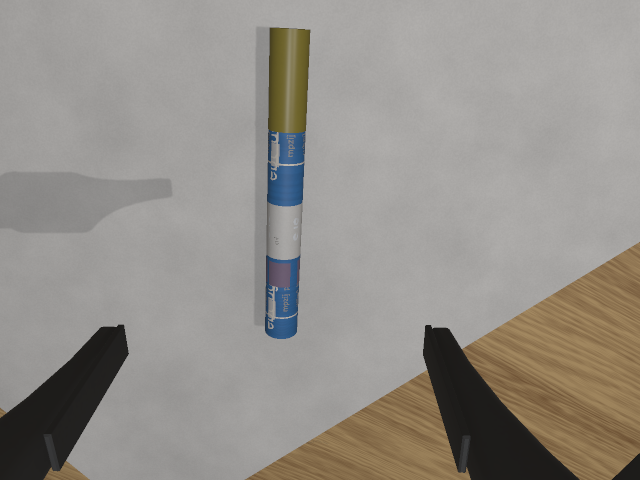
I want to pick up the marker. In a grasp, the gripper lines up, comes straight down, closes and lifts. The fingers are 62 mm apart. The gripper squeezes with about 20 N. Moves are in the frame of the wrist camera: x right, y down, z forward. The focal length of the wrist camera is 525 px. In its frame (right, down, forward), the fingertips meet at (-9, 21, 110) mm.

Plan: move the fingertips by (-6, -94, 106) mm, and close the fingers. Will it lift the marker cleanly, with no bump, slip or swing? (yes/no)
yes

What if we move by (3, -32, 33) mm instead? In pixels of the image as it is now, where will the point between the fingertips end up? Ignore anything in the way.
(295, 197)

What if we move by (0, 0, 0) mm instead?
(274, 339)
